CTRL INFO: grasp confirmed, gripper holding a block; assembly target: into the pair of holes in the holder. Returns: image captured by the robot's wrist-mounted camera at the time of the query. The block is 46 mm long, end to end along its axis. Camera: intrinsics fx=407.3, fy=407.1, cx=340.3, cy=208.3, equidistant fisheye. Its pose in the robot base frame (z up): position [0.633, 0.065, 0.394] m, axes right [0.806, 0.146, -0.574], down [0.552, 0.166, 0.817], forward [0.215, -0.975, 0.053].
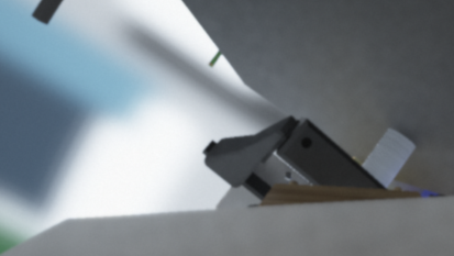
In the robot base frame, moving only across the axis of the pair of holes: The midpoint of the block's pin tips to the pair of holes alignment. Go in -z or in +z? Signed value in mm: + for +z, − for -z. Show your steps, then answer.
Move right ≈ 0.3 mm, along [0.81, 0.00, -0.59]
Move down in the image ≈ -4.2 mm, along [0.59, -0.07, 0.81]
z: 0.3 × -0.59 + -4.2 × 0.81 = -3.6 mm
Final answer: -3.6

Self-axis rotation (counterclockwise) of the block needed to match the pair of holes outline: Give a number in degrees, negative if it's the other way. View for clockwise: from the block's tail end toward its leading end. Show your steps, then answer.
Across its leading end, its midline runs from (289, 185) to (401, 191)
Matched to the pair of holes, that would run from (302, 150) to (386, 224)
So it's rolled about 38° counterclockwise
Final answer: -38

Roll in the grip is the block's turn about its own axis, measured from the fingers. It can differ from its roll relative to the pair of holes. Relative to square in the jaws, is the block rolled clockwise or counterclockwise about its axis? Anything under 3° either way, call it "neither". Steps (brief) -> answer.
Across its leading end, its midline runs from (289, 185) to (401, 191)
Square in the fingers, that would run from (289, 191) to (402, 185)
So it's rolled about 7° clockwise
Final answer: clockwise

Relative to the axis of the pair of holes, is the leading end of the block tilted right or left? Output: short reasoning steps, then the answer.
Leading end at (345, 188)
20 mm back along its center line: (346, 200)
If it were straight, that would be at (354, 198)
The difference has a component of 8.1 px left
At about 2.81 px/mm, that's 8.1 / 2.81 = 2.9 mm
Its tail end leans asin(2.9 / 20) = 8° that way, so its leading end points right
Final answer: right

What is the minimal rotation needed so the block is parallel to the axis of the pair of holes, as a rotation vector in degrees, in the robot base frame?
[-6, 1, -6]

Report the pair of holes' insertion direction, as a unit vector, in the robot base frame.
[-0.04, -1.00, -0.06]

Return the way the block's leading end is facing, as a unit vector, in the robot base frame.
[0.06, -0.98, -0.17]

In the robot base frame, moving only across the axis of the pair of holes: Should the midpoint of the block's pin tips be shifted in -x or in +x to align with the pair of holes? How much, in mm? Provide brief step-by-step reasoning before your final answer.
Move right ≈ 0.3 mm, along [0.81, 0.00, -0.59]
Move down in the image ≈ -4.2 mm, along [0.59, -0.07, 0.81]
x: 0.3 × 0.81 + -4.2 × 0.59 = -2.2 mm
Final answer: -x, 2.2 mm

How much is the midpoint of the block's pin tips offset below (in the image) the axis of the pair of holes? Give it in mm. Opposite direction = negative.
4.2

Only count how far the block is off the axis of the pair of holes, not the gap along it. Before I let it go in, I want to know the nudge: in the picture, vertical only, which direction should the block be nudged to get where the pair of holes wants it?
Up

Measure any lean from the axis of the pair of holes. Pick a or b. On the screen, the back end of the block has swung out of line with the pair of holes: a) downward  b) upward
a

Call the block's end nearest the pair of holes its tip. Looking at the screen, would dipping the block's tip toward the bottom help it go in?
Yes

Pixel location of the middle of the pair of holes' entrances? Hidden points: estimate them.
(345, 176)

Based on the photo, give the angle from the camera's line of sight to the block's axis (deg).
13°

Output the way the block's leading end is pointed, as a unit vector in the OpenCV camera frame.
[0.00, -0.27, 0.96]

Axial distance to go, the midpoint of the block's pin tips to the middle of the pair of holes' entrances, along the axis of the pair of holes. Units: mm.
Hard to tell from nearly end-on: about 0 to 9 mm. A look from the side would help.

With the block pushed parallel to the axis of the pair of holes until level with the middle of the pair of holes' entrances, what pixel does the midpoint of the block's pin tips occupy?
(344, 186)

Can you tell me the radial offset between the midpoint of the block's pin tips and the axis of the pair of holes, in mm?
4.3 mm
